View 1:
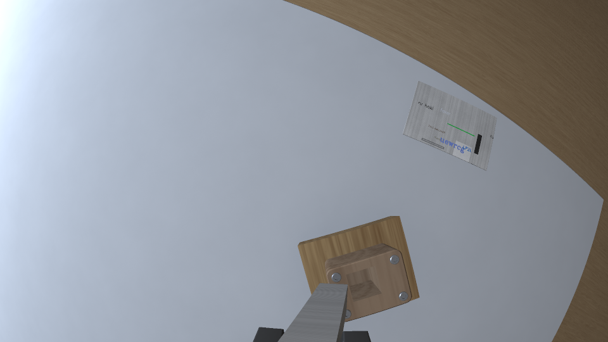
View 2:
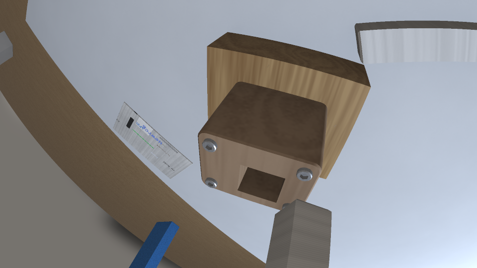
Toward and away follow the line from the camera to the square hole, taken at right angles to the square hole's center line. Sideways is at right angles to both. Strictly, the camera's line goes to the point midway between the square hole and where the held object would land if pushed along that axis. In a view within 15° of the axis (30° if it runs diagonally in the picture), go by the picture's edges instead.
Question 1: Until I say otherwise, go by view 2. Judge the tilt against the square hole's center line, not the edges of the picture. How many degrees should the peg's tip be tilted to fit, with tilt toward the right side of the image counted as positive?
7°

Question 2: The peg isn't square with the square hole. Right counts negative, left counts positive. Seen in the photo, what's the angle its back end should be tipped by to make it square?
7°

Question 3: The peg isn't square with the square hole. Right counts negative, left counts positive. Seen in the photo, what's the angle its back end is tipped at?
-7°

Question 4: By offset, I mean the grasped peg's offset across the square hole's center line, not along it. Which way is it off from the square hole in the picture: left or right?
Right

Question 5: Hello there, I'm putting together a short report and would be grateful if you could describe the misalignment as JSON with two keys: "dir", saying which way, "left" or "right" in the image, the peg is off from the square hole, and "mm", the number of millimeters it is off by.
{"dir": "right", "mm": 19.0}

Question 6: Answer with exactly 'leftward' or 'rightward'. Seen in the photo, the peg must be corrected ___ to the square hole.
leftward

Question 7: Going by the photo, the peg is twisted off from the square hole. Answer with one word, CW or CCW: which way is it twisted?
CW

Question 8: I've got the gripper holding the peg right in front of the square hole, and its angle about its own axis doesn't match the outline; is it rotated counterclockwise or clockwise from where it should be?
It's rotated 17° clockwise from where it should be.

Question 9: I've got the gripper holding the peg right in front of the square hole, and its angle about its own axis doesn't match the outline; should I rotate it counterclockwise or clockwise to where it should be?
Rotate it 17° counterclockwise.

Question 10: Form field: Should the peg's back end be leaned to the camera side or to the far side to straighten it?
The back end should be leaned 5° to the camera side.

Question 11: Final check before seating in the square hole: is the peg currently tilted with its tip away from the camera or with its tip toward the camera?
It is tilted with its tip 5° toward the camera.
